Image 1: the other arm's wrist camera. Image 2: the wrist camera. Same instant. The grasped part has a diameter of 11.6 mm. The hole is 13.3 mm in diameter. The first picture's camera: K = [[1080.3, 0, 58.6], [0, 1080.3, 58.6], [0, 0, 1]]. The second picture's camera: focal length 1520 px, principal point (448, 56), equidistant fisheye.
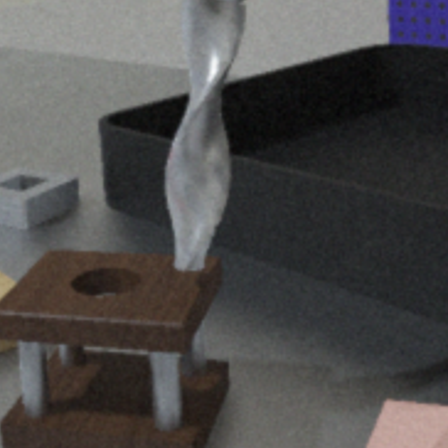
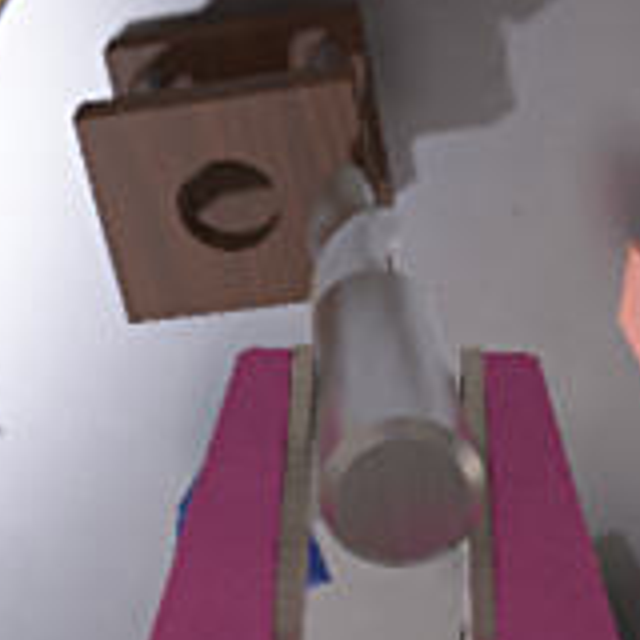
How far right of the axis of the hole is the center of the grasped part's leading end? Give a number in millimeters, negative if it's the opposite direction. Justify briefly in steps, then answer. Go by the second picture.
Leading end at (353, 205), hole at (228, 206)
Gap along the axis ≈ 4.1 mm
Pushed straight in, it lands at (354, 190)
Its miss has a component of 122.7 px right
Scale that way ≈ 7.94 px/mm
Offset = 122.7 / 7.94 = 15.5 mm
Answer: +15.5
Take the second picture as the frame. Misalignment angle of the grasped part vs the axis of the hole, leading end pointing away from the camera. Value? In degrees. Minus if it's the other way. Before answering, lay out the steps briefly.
Leading end at (353, 205)
50 mm back along its center line: (374, 333)
If it were straight, that would be at (338, 453)
The difference has a component of 113.1 px toward the camera
At about 8.76 px/mm, that's 113.1 / 8.76 = 12.9 mm
Its back end leans asin(12.9 / 50) = 15° that way, so its leading end points away from the camera
Answer: +15
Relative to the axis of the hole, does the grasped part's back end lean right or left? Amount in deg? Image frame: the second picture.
right, 2°
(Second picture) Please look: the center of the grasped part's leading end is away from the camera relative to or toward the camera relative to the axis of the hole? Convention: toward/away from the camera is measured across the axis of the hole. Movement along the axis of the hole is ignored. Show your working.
The second picture: leading end at (353, 205), hole at (228, 206)
The first picture: leading end at (189, 265), hole at (106, 281)
Let g be the gap along the axis, d the offset away from the second picture's camera, and s the offset to the right in the second picture
s ≈ 15.5 mm
In the second picture it looks -3.4 mm out along the axis: 0.48 g + 0.87 d - 0.07 s = -3.4
In the first picture it looks 1.6 mm out along the axis: 0.93 g - 0.3 d - 0.23 s = 1.6
Solving: g = 4.0 mm, d = -4.9 mm
Answer: toward
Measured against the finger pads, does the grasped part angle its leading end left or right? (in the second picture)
left
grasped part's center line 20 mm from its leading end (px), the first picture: (200, 154)
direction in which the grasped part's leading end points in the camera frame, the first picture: [-0.10, 1.00, 0.00]
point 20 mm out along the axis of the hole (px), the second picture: (210, 287)
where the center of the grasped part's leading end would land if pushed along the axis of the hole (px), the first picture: (191, 286)
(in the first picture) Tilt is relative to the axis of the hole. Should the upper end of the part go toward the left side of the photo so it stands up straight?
Yes
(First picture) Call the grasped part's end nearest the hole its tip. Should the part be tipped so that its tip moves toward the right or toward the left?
Its tip should move toward the right.
